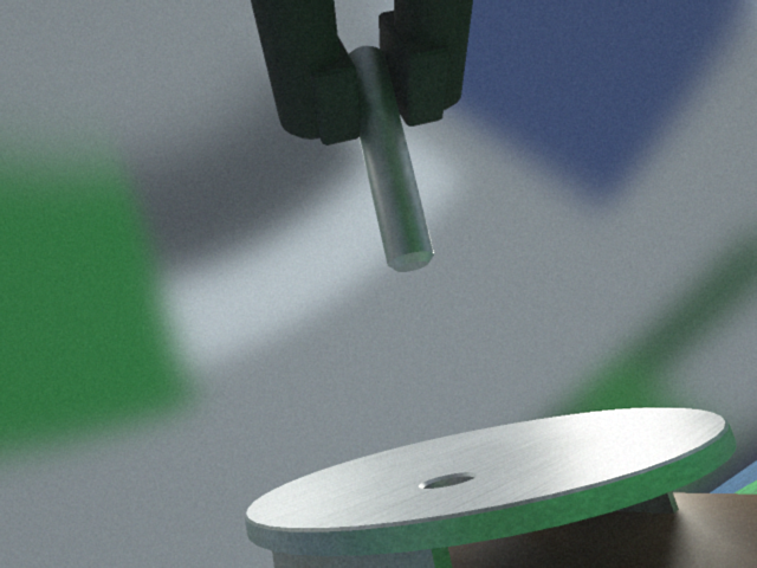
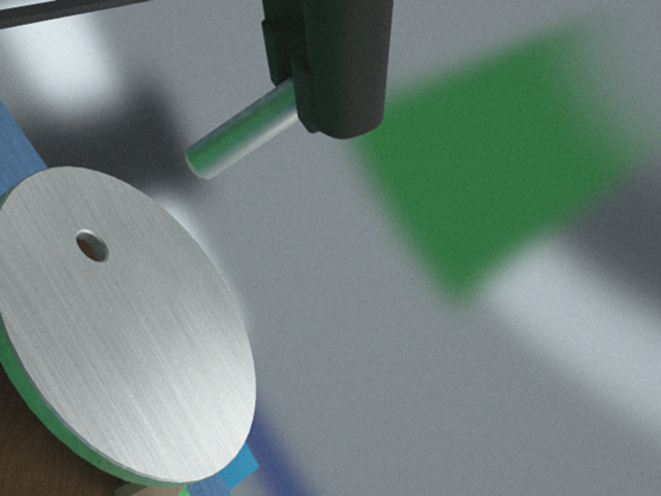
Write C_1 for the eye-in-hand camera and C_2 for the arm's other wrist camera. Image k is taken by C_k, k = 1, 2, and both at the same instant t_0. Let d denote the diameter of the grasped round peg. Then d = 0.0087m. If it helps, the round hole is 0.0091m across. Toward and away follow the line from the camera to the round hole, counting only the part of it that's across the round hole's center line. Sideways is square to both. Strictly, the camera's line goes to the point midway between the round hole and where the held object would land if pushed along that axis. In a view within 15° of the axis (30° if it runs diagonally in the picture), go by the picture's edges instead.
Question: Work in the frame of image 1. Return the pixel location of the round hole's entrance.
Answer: (448, 480)
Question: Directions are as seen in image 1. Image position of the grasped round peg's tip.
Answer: (412, 266)
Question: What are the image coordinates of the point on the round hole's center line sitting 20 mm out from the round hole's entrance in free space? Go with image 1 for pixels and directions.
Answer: (421, 363)
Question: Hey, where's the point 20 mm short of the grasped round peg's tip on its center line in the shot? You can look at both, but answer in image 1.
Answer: (389, 167)
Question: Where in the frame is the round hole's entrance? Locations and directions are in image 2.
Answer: (93, 245)
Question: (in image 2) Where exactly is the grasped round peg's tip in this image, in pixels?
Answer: (194, 167)
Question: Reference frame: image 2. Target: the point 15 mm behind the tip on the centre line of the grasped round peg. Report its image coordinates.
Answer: (244, 132)
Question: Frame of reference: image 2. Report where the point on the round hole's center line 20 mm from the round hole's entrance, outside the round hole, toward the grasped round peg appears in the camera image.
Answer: (153, 208)
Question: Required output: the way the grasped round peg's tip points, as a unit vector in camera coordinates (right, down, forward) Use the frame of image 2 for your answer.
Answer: [-0.85, 0.51, 0.15]
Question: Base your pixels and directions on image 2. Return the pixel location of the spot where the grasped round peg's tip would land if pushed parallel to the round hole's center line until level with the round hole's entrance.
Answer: (75, 241)
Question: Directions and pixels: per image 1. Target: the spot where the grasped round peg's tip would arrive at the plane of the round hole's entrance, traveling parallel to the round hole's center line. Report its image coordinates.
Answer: (463, 482)
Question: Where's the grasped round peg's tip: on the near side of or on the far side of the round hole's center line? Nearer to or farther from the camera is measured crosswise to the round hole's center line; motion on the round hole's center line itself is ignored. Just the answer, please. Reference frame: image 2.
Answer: near side
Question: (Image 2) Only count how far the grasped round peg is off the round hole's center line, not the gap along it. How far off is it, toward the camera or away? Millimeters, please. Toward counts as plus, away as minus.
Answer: +4 mm
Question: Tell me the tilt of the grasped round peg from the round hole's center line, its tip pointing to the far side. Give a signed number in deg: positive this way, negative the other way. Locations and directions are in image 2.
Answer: 1
